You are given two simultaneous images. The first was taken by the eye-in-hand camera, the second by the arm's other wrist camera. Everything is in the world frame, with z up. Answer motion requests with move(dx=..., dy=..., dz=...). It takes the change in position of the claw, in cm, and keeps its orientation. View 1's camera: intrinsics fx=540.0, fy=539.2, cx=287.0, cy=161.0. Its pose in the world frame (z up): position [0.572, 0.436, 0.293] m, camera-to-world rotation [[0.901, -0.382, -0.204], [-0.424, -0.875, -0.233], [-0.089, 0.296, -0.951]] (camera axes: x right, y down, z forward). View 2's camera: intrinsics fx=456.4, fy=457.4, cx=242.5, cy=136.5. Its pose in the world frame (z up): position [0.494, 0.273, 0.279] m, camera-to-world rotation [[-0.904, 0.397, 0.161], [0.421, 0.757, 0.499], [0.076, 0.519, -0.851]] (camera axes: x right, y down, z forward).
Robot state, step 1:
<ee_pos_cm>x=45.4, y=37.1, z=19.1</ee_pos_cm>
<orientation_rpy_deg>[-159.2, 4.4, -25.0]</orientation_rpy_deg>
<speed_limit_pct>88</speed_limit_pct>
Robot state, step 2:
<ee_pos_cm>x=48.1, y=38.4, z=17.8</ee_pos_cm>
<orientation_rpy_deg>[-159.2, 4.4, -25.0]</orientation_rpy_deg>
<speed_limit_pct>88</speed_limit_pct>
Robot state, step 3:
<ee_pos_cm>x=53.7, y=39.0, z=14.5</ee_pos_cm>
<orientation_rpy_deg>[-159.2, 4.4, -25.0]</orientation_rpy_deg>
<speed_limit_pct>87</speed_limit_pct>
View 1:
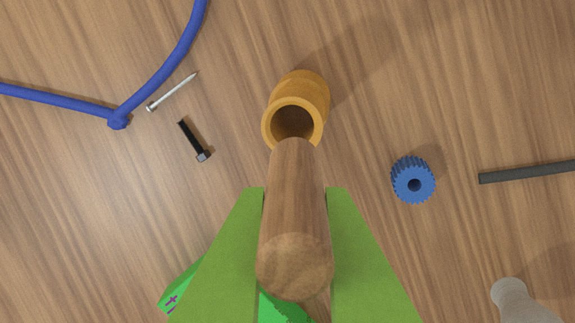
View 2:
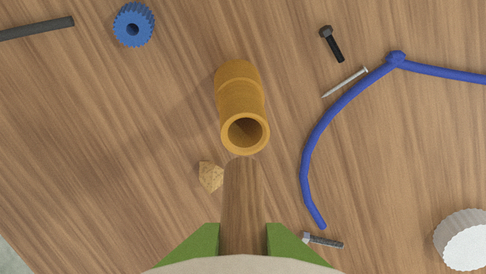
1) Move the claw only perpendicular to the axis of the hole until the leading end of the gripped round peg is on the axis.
move(dx=-0.3, dy=0.4, dz=0.0)
